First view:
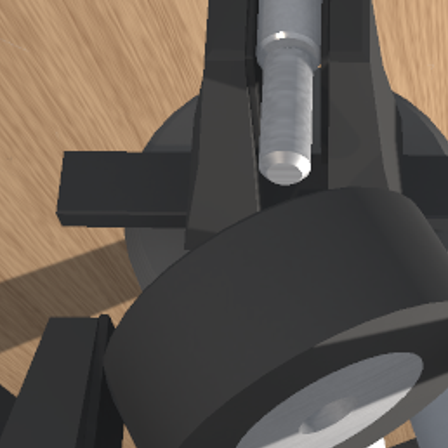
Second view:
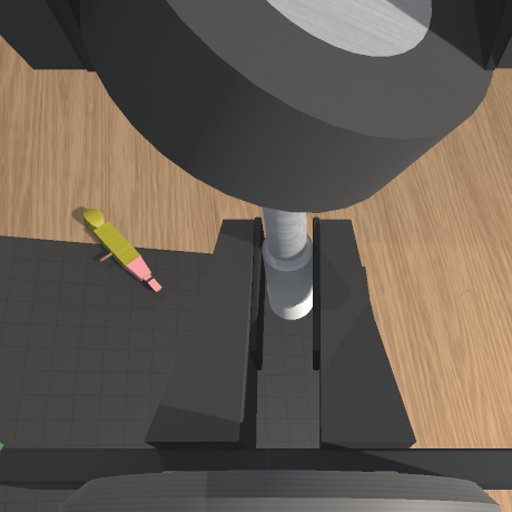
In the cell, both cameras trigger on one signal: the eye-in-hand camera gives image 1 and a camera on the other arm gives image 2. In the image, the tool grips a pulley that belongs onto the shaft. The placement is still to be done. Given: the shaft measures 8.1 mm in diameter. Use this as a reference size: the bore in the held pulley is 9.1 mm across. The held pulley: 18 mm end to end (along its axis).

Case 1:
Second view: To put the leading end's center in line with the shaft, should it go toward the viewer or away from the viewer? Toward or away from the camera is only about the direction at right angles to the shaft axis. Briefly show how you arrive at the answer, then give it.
The second view: leading end at [264, 54], shaft at [282, 185]
The first view: leading end at [267, 306], shaft at [284, 174]
Let g be the gap along the axis, d the offset away from the second view's camera, and s the offset to the right in the second view
s ≈ -0.9 mm
In the second view it looks 18.2 mm out along the axis: 0.56 g + 0.83 d + 0.01 s = 18.2
In the first view it looks 18.1 mm out along the axis: 0.81 g - 0.59 d - 0.09 s = 18.1
Solving: g = 25.6 mm, d = 4.6 mm
So: toward
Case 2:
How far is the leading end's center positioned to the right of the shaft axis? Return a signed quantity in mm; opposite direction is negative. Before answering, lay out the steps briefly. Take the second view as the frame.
Leading end at [264, 54], shaft at [282, 185]
Gap along the axis ≈ 25.7 mm
Pushed straight on, it lands at [275, 164]
Its miss has a component of 5.4 px to the left
Scale that way ≈ 5.67 px/mm
Offset = 5.4 / 5.67 = 1.0 mm
So: -1.0
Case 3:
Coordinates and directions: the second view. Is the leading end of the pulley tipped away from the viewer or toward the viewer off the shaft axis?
away
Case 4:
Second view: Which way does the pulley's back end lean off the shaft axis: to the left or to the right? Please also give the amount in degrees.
28° right
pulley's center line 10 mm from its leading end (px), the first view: [300, 364]
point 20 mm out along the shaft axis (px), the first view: [280, 287]
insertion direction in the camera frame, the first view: [0.02, -0.93, 0.37]
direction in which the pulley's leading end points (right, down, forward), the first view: [-0.46, -0.83, 0.31]
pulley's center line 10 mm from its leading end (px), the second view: [298, 3]
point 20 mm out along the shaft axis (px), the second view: [276, 107]
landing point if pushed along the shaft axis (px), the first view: [273, 155]
